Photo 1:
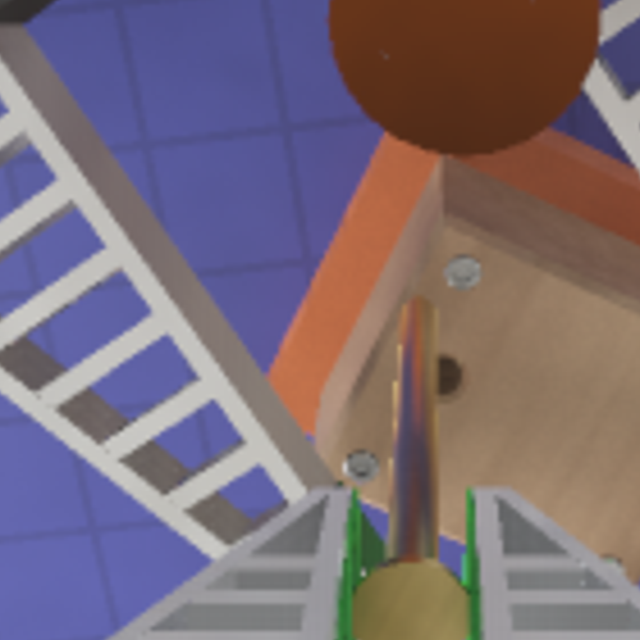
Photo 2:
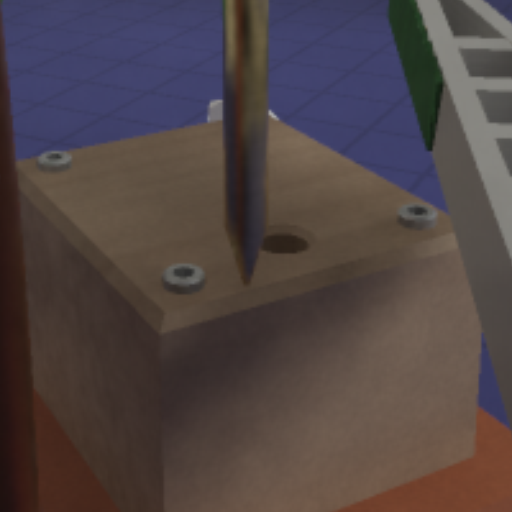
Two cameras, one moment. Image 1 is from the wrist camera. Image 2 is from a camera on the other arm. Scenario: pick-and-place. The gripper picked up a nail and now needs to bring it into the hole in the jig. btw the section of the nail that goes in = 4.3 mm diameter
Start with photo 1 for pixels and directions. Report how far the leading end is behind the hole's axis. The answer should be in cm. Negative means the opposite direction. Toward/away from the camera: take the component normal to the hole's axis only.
-1.11
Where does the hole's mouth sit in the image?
(440, 378)
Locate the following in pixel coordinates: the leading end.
(419, 296)
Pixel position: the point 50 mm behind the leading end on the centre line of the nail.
(414, 483)
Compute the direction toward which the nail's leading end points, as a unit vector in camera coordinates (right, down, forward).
[0.00, -0.36, 0.93]
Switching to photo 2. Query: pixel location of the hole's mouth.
(283, 238)
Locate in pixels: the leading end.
(246, 284)
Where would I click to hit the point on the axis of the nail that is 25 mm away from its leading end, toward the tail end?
(245, 44)
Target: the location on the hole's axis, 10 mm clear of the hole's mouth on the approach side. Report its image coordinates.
(283, 153)
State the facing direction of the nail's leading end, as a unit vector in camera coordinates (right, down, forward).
[0.02, 0.96, 0.29]
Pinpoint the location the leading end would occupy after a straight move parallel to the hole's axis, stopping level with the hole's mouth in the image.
(246, 285)
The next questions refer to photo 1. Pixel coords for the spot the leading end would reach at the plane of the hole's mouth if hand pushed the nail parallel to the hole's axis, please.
(419, 296)
